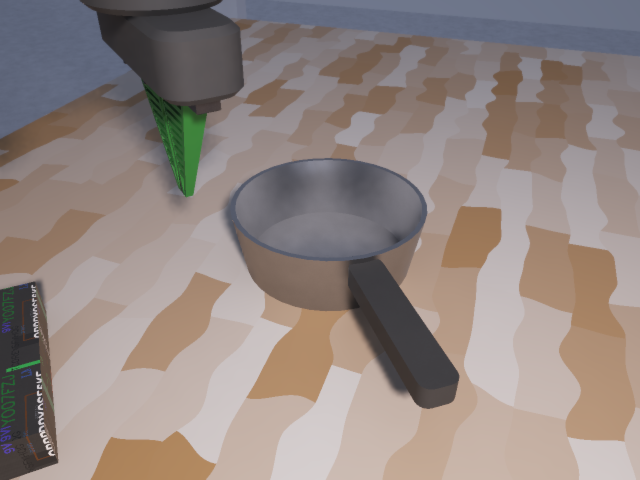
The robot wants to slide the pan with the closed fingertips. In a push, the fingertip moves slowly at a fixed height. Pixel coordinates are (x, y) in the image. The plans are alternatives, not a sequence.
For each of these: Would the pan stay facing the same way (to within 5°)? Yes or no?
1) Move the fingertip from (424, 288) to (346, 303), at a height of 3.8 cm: No
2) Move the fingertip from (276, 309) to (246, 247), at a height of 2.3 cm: No
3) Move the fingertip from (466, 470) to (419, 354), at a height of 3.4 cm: Yes
